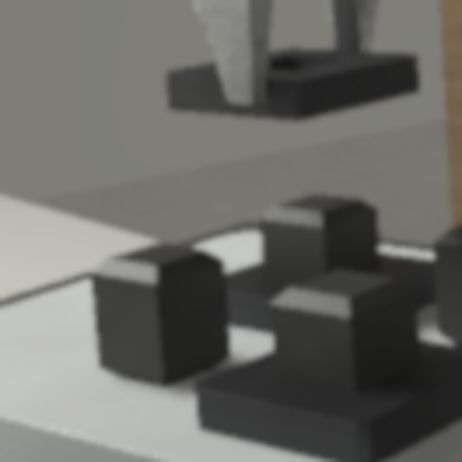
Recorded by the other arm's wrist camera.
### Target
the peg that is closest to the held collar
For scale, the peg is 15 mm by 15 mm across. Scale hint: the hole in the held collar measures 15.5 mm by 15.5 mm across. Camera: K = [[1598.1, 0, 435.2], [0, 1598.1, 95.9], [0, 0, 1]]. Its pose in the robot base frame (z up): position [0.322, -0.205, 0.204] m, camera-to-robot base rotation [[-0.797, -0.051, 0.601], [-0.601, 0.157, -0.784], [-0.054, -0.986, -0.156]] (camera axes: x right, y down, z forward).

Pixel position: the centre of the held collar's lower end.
(295, 101)
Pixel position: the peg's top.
(317, 202)
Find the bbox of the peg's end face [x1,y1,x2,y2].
[273, 193, 361, 212]
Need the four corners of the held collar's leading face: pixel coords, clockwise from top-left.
(164, 110), (292, 82), (424, 91), (299, 122)
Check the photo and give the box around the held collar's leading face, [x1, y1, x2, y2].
[164, 82, 424, 122]
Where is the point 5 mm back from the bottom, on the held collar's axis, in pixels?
(293, 73)
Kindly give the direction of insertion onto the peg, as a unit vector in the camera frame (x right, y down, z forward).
[0.05, 0.99, 0.16]
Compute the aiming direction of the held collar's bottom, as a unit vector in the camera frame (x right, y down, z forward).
[0.05, 0.99, 0.16]
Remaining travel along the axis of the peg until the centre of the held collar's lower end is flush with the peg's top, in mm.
18 mm
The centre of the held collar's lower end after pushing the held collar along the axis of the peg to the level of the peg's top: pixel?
(302, 201)
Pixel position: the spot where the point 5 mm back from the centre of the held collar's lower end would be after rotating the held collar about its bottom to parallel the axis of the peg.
(293, 73)
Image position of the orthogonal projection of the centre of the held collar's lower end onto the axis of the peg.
(310, 101)
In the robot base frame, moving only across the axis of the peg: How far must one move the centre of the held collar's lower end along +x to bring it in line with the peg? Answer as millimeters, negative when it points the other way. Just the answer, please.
-3
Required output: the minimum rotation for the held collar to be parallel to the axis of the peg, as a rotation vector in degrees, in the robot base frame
[0, 0, 0]
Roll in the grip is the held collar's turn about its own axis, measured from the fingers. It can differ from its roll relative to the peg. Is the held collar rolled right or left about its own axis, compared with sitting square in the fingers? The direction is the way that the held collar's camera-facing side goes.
left
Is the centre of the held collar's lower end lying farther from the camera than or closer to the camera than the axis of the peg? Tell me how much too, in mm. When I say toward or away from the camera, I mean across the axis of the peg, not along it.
Hard to tell from this view: probably between 0 mm and 12 mm farther. A closer look or another angle would help.
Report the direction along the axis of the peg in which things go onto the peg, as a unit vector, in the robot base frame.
[0.00, 0.00, -1.00]
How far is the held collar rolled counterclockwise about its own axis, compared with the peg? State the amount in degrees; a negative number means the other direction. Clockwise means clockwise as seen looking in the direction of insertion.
-1
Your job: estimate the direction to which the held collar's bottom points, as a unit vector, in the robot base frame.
[0.00, 0.00, -1.00]
